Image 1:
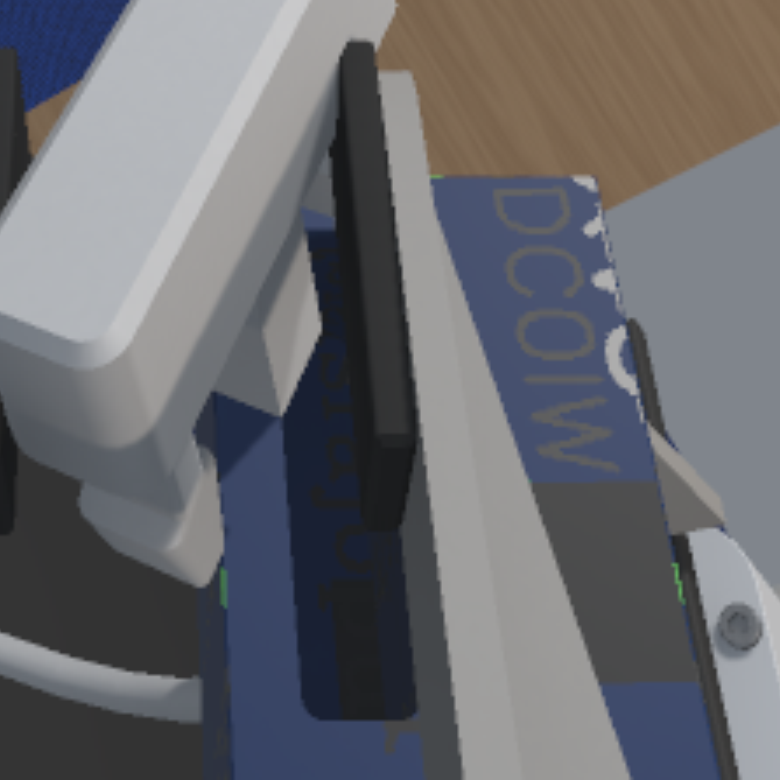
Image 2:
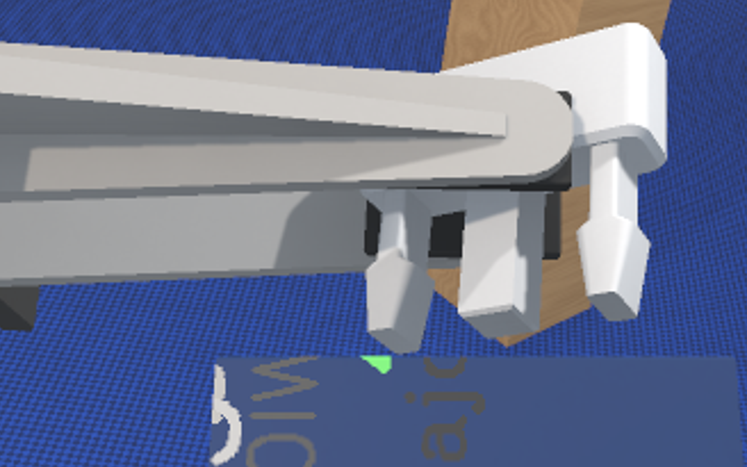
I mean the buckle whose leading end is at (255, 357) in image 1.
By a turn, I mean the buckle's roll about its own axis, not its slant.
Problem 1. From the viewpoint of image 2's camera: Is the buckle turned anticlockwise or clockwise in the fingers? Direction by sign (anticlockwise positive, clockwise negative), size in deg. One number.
+27

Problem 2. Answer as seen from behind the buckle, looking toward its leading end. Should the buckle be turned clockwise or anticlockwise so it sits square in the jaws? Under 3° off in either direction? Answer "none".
Anticlockwise

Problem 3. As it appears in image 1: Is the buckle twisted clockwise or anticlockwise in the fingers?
Clockwise

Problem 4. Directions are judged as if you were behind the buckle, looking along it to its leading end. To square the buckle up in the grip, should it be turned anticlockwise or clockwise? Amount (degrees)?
27° anticlockwise
